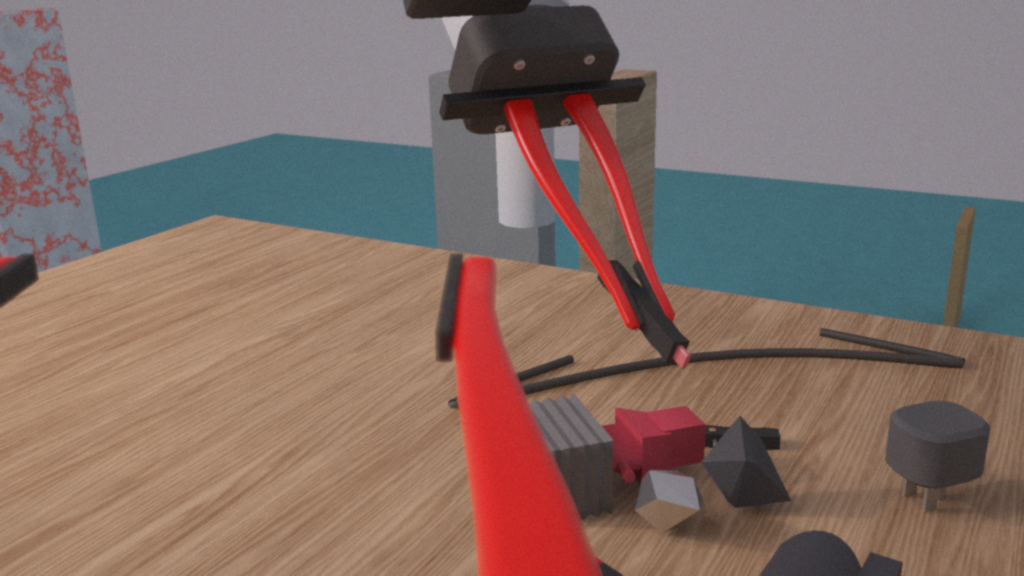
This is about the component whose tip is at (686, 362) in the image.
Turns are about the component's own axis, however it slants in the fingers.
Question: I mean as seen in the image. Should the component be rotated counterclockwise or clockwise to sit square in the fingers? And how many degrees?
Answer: Counterclockwise, 10 deg
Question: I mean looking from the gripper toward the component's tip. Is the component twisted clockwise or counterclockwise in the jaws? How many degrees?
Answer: Counterclockwise, 10 deg
